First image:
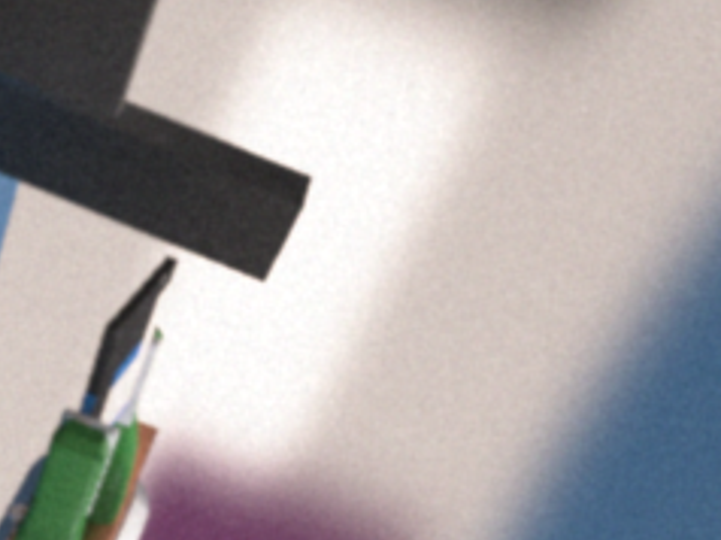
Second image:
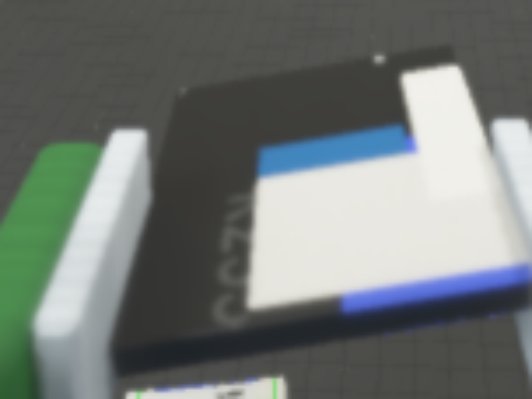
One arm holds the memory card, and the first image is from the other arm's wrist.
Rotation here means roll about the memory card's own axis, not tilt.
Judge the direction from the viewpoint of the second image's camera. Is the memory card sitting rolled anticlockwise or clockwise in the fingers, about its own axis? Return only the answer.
Anticlockwise

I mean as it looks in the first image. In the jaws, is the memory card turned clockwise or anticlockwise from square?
Clockwise
